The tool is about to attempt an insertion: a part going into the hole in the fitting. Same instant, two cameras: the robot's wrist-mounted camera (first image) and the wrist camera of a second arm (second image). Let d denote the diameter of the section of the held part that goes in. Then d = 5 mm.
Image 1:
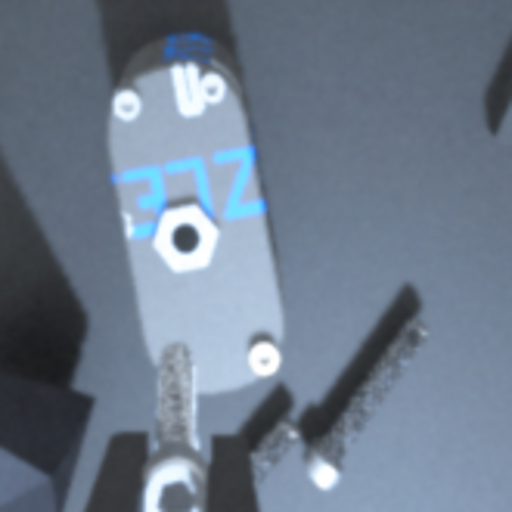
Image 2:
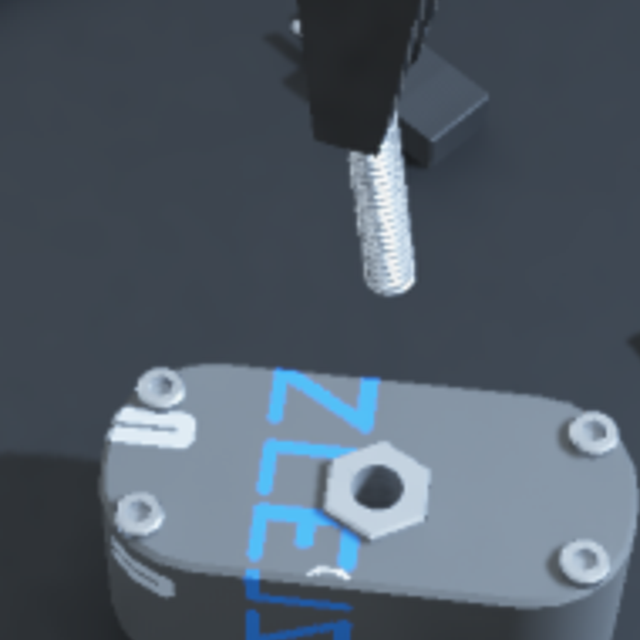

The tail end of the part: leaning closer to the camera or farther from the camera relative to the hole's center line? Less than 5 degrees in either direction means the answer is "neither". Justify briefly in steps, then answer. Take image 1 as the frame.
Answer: If it were straight, the part would be seen about 28° from end-on
It's seen about 20° from end-on
Its tail end leans 28 - 20 = 8° closer to the camera, so its leading end points farther from the camera
=> closer
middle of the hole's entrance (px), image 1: (185, 238)
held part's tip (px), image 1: (176, 359)
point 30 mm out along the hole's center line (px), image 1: (179, 323)
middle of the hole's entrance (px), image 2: (377, 487)
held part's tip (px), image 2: (390, 277)
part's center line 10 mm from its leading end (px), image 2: (381, 210)
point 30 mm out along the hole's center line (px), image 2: (386, 333)
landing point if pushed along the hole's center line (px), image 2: (377, 487)
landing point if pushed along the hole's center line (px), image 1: (185, 239)
